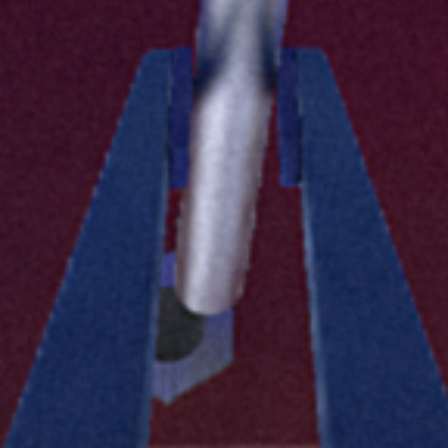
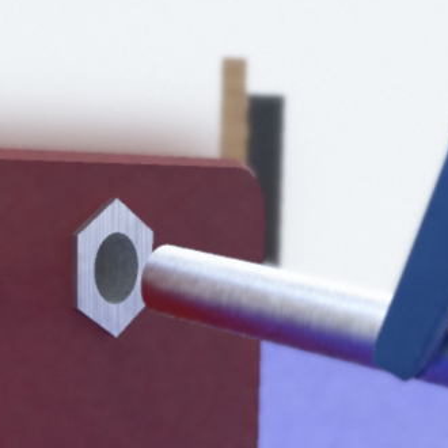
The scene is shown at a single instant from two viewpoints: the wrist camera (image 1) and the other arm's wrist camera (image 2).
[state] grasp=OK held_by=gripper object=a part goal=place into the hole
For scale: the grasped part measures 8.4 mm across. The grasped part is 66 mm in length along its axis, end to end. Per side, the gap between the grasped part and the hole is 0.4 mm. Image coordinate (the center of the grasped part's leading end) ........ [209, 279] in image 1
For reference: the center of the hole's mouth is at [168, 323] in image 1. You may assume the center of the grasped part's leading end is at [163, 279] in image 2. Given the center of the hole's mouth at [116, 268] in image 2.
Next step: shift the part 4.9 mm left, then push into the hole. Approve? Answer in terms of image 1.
No. Swing the part's rear end 4° left and 6° to the near side, pivoting on its tip. Then make that move, and push it straight in.
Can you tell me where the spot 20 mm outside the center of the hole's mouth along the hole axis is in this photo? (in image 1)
[166, 244]
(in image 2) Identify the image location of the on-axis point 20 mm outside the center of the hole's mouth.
[250, 279]
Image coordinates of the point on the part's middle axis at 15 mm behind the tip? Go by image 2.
[265, 304]
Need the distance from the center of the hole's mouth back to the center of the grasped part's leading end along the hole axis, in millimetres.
10.7
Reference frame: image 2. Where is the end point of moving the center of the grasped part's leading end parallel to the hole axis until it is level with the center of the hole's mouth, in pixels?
[92, 273]
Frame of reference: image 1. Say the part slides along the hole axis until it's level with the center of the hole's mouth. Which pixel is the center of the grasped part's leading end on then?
[208, 320]
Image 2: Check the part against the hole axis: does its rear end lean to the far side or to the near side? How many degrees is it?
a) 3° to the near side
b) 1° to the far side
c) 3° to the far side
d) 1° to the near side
a
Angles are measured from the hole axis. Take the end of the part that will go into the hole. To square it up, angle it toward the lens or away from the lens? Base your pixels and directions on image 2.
Toward the lens
